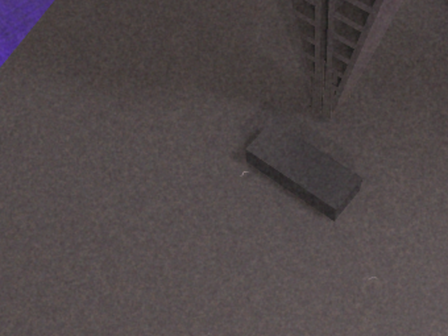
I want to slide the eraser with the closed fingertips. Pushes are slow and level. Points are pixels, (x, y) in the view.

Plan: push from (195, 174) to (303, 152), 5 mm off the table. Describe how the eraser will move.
It slides, and turns clockwise by about 55° (seen from above).

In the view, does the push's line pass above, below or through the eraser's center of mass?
Above it
